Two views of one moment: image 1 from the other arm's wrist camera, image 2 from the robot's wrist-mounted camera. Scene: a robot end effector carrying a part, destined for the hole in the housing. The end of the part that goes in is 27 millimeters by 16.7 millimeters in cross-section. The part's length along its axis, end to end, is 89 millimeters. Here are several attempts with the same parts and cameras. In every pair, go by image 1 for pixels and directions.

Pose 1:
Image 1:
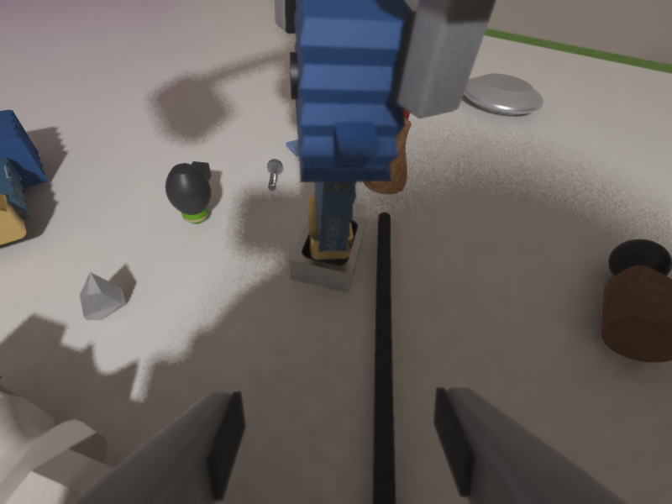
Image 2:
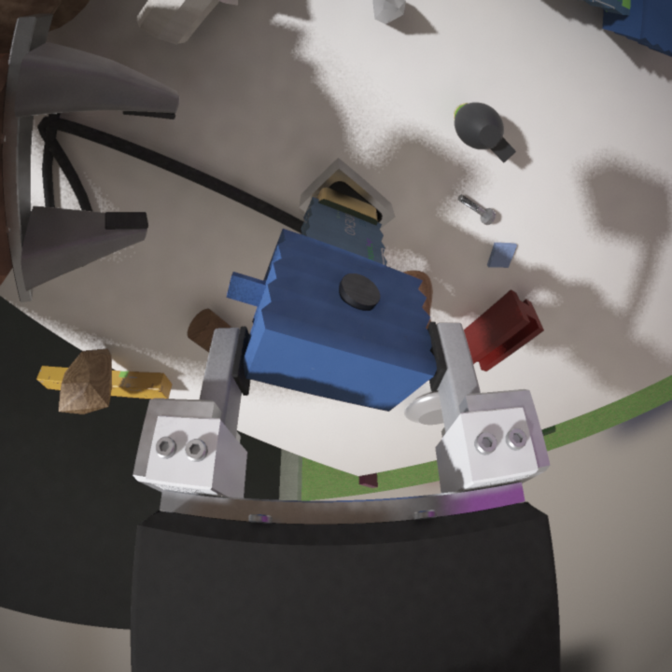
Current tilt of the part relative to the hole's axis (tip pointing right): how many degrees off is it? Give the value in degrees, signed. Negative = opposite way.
+0.2
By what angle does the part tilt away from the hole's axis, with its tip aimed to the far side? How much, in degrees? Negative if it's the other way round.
+3.3
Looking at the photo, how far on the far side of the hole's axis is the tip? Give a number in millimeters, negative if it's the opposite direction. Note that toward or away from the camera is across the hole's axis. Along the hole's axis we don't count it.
-3.8
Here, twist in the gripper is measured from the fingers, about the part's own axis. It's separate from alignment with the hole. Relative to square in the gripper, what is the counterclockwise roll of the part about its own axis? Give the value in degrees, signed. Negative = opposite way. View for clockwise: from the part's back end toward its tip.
-24.5
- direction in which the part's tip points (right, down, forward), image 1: [-0.07, 0.64, 0.76]
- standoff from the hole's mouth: 4.1 mm

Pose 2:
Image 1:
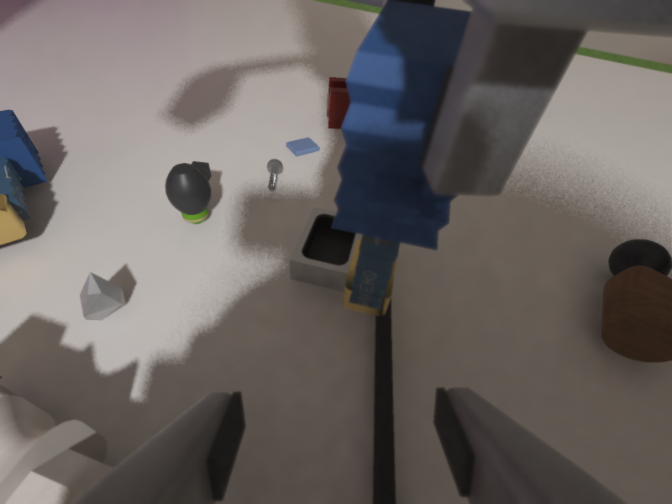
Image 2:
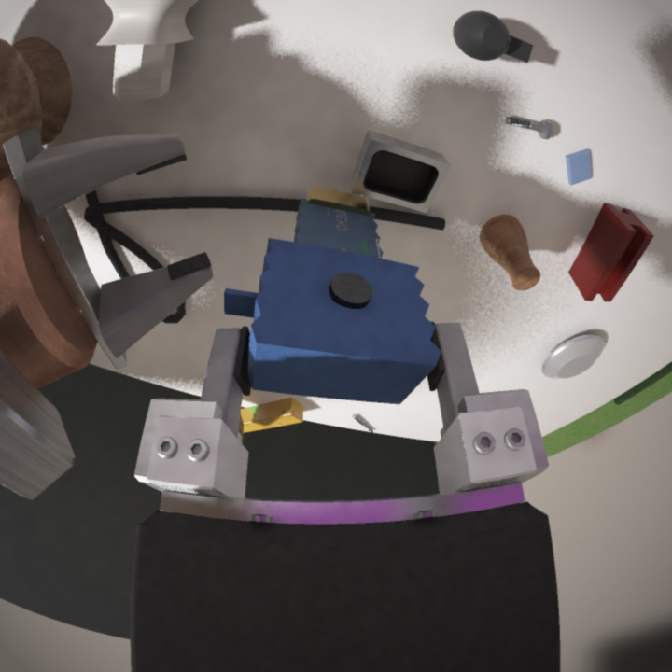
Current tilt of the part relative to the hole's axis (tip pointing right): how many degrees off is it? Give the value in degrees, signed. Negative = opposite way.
0.0
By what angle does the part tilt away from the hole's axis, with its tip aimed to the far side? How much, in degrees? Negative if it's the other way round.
0.0
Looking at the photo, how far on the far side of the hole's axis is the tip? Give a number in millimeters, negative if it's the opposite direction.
-26.3
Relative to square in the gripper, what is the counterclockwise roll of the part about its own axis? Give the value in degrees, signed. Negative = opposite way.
-15.5
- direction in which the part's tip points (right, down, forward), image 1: [-0.07, 0.69, 0.72]
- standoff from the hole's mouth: 1.8 mm

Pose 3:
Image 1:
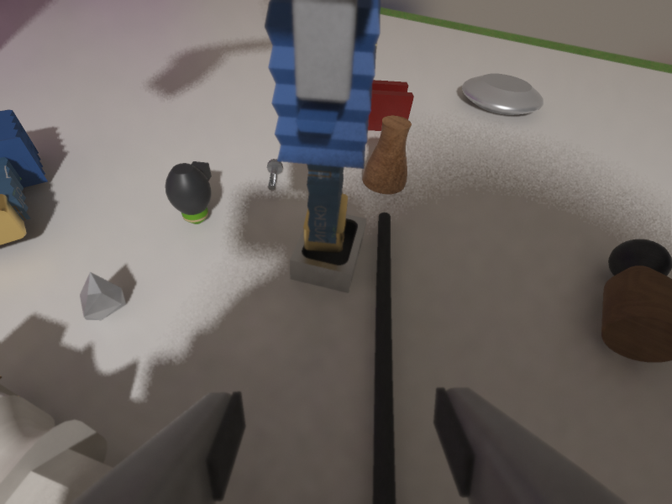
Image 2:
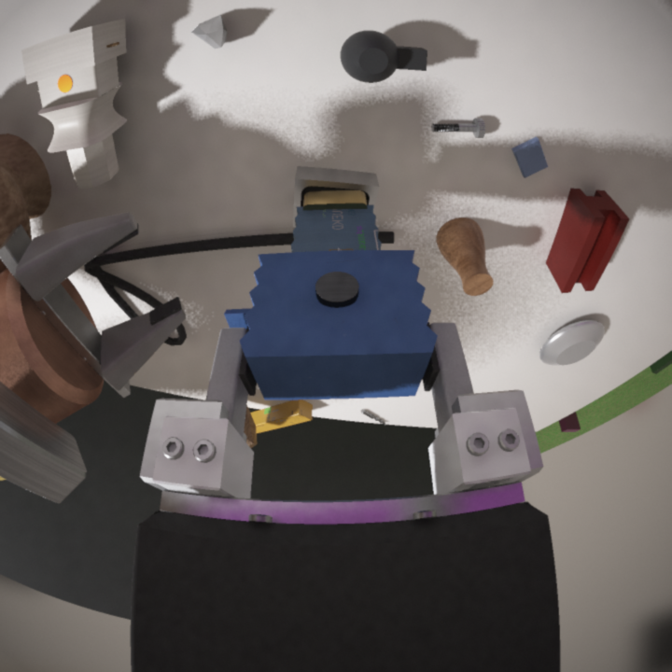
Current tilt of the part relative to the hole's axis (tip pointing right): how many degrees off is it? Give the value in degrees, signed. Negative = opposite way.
+2.3
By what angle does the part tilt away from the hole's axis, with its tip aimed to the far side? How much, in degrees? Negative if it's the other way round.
-0.2
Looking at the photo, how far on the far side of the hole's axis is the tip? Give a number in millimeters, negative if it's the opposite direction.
+0.6
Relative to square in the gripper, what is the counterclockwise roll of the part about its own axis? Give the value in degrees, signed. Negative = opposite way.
0.0
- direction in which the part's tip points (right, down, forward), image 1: [-0.03, 0.69, 0.72]
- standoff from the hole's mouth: 2.8 mm

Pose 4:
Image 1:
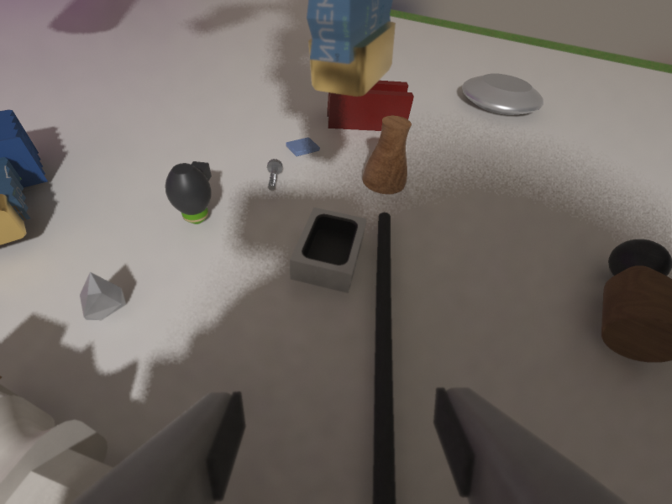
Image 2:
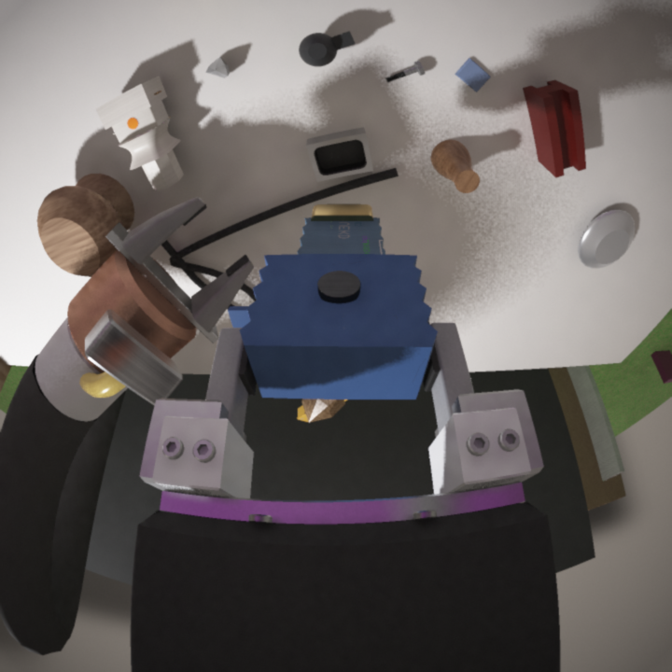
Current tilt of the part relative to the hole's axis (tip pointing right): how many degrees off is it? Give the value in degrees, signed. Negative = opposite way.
+6.3
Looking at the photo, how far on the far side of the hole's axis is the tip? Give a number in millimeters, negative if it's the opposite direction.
-1.7
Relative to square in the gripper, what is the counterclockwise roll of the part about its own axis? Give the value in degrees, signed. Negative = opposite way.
-0.1
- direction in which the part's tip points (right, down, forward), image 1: [0.04, 0.69, 0.72]
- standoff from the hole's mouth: 70.5 mm

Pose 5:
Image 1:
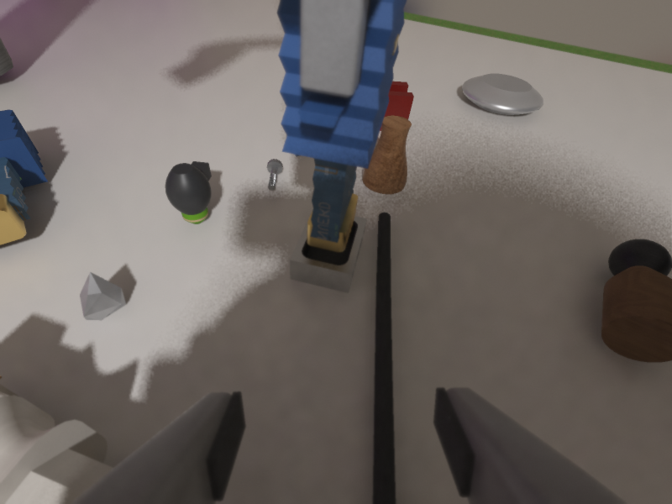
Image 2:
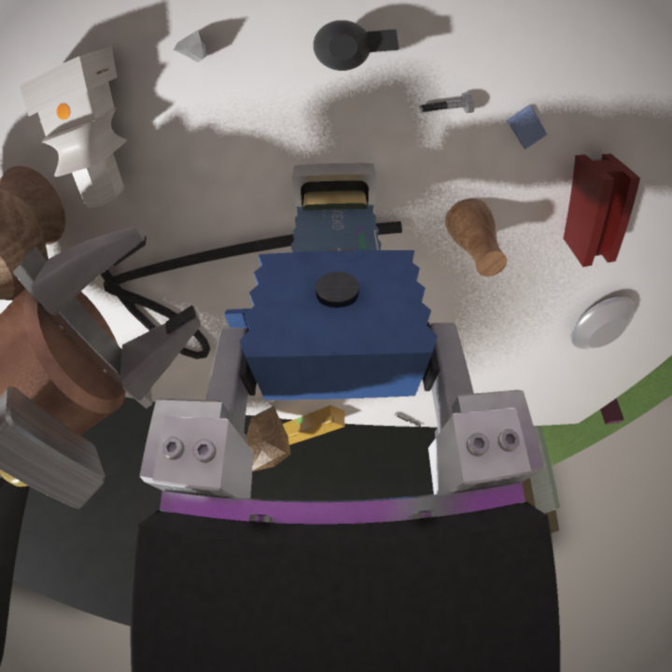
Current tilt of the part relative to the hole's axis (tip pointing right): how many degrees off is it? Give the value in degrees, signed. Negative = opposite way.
0.0
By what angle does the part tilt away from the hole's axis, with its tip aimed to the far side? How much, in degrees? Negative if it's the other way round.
0.0
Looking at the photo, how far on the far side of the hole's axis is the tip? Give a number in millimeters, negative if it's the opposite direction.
0.0
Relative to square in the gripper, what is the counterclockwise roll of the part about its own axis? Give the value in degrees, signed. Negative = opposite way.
0.0
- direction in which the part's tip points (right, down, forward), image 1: [-0.07, 0.69, 0.72]
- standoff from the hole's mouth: 4.8 mm
